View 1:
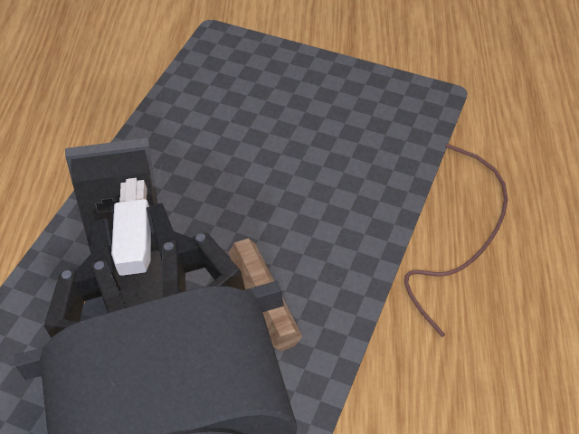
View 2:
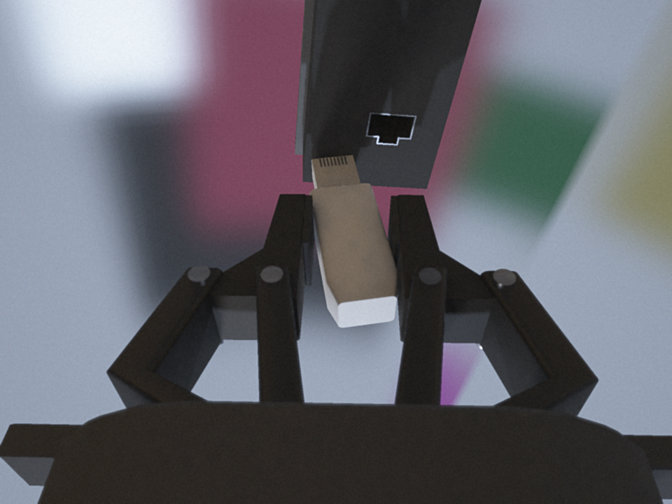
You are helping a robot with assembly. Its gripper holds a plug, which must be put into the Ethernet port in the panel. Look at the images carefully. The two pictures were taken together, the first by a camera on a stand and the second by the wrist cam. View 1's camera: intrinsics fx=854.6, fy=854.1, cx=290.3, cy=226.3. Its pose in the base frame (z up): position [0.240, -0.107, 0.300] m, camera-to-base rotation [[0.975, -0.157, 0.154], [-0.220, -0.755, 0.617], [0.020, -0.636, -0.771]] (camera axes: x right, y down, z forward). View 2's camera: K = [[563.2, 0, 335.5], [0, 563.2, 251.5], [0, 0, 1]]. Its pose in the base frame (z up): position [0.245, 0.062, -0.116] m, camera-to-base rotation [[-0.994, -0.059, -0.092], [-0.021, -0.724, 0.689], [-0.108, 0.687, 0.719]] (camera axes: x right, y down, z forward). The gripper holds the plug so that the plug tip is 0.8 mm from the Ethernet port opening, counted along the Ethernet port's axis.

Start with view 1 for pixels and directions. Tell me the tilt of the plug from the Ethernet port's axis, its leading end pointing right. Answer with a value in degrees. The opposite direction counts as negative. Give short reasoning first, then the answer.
Leading end at (133, 185)
50 mm back along its center line: (130, 264)
If it were straight, that would be at (143, 263)
The difference has a component of 12.5 px left
At about 2.19 px/mm, that's 12.5 / 2.19 = 5.7 mm
Its tail end leans asin(5.7 / 50) = 7° that way, so its leading end points right
Answer: 7

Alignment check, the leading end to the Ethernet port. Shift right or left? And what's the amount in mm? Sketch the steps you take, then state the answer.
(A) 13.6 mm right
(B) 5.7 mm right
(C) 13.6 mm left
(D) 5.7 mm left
Leading end at (133, 185), Ethernet port at (108, 206)
Gap along the axis ≈ 0.8 mm
Pushed straight in, it lands at (133, 184)
Its miss has a component of 27.3 px right
Scale that way ≈ 2.01 px/mm
Offset = 27.3 / 2.01 = 13.6 mm
Answer: C

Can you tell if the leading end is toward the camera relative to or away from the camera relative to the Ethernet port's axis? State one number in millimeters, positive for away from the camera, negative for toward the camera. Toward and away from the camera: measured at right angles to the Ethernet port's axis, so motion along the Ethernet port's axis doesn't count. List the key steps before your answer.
View 1: leading end at (133, 185), Ethernet port at (108, 206)
View 2: leading end at (332, 166), Ethernet port at (390, 126)
Let g be the gap along the axis, d the offset away from view 1's camera, and s the offset to the right in view 1
s ≈ 13.6 mm
In view 1 it looks -9.4 mm out along the axis: 0.75 g + 0.67 d - 0.01 s = -9.4
In view 2 it looks 7.4 mm out along the axis: 0.57 g - 0.76 d - 0.32 s = 7.4
Solving: g = 0.9 mm, d = -14.8 mm
Answer: -14.8

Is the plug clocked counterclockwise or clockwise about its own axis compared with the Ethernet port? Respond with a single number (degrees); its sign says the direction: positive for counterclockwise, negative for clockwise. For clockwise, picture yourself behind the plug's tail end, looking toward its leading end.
7

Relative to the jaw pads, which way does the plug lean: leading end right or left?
Right
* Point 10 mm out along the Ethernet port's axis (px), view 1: (110, 221)
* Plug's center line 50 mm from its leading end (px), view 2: (365, 305)
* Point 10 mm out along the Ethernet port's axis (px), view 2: (395, 148)
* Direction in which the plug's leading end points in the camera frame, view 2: [-0.15, -0.73, 0.67]
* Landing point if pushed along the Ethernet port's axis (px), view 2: (332, 164)
